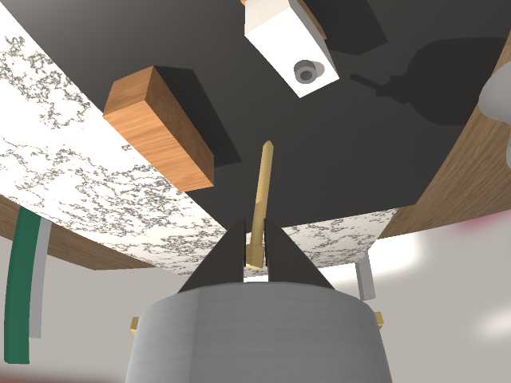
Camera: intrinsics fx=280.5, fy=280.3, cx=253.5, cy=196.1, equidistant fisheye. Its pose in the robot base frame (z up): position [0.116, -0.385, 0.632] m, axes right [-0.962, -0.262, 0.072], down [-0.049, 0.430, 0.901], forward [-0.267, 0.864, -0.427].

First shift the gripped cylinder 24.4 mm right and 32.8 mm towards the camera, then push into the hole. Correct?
Not yet. Swing the gripped cylinder's tail end 9° right and 5° towards the camera, pivoting on its tip. Then make that move, and guide it straight in.
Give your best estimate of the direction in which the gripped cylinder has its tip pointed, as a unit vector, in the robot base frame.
[-0.18, -0.09, -0.98]
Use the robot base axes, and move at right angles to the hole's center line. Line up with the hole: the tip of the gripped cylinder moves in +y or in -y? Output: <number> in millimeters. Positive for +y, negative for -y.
-40.1
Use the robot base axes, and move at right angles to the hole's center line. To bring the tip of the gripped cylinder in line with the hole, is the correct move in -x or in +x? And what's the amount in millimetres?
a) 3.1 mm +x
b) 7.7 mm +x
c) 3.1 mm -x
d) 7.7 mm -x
d
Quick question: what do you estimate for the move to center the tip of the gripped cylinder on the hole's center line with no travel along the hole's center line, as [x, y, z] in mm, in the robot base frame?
[-7.7, -40.1, -1.7]
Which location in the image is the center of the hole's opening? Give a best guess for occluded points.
[306, 75]
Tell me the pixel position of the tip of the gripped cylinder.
[269, 141]
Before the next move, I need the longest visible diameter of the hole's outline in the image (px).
12 px
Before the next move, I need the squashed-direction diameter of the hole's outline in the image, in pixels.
10 px
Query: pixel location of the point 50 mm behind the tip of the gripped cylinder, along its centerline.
[258, 227]
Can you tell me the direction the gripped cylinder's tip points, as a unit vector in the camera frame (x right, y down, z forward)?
[0.13, -0.91, 0.39]
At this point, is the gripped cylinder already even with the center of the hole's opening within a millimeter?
No
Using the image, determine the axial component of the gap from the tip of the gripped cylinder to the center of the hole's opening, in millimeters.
12.7 mm
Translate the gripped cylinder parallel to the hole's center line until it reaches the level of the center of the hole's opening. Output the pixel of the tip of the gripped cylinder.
[267, 125]
